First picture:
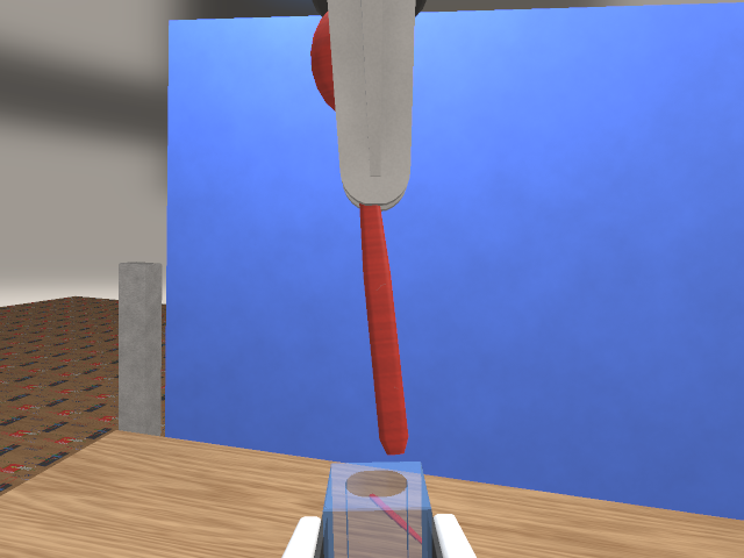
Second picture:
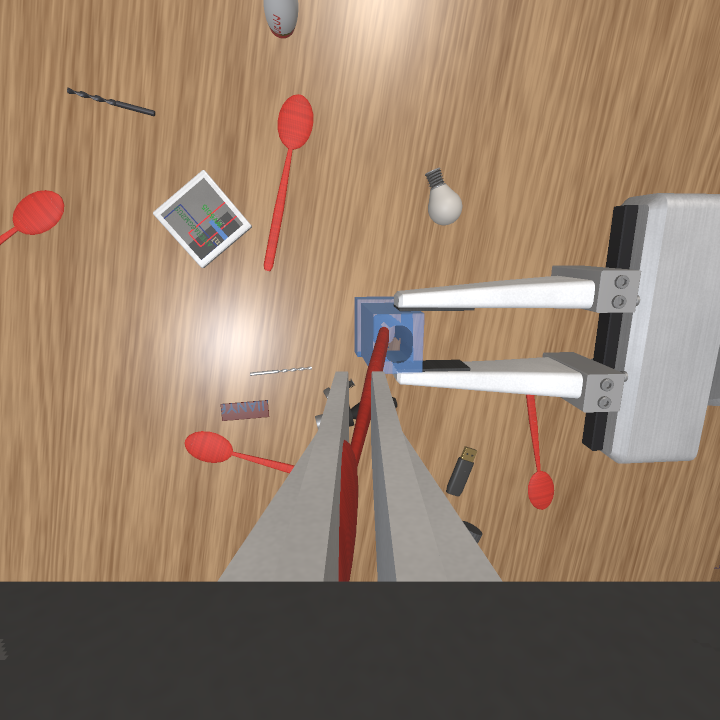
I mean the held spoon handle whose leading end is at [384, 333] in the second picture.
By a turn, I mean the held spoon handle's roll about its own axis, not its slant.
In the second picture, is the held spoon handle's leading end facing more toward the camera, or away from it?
away
